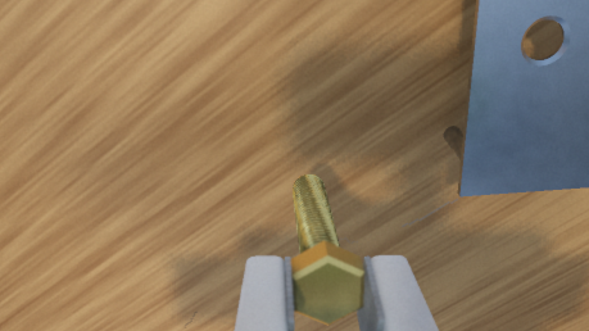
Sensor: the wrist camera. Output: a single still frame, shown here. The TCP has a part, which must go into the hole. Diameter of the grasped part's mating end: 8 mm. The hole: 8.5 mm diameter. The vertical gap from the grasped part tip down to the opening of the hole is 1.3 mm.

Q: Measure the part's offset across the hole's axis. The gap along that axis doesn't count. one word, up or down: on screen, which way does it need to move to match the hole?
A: up
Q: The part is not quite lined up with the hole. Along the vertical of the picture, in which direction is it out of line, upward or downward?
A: Downward
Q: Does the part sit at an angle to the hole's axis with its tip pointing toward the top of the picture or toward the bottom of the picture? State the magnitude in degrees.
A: down, 2.3°
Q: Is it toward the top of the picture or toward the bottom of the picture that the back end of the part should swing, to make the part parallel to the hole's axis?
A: down
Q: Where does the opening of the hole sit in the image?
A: (545, 41)
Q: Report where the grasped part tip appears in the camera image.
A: (308, 188)
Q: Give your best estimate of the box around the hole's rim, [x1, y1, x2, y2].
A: [525, 20, 566, 61]
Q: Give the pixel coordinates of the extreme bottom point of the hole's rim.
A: (541, 61)
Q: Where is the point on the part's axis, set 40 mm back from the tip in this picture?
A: (325, 277)
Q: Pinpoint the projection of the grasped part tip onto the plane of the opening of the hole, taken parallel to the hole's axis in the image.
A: (308, 186)
